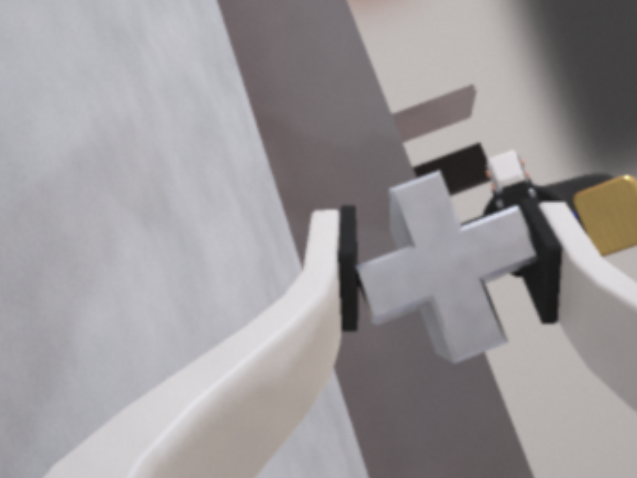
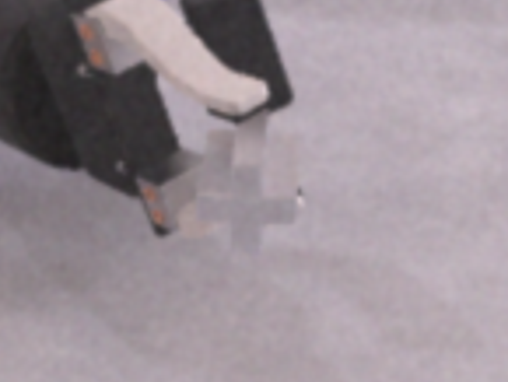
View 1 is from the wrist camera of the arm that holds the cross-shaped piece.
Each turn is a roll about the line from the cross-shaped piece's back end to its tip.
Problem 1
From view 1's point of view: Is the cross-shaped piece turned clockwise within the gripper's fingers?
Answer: No
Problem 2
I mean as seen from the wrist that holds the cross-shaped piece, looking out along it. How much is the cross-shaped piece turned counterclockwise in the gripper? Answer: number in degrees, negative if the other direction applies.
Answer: 17.9
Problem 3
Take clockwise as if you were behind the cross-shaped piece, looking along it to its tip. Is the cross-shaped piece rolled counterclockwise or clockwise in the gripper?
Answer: Counterclockwise
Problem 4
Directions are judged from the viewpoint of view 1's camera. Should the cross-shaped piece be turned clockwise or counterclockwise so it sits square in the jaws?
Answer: Clockwise
